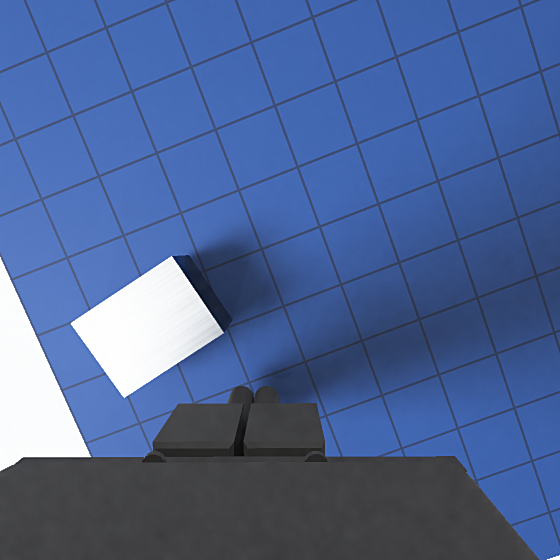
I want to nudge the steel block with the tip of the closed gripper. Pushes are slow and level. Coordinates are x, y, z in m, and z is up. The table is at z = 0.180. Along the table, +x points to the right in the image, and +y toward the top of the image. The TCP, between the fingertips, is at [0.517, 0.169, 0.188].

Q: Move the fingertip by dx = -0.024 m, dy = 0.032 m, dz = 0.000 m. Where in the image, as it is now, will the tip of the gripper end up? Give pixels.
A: [185, 318]

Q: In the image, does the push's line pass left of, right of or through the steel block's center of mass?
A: Right of it

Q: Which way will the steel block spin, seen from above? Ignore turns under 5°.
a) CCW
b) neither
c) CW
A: a
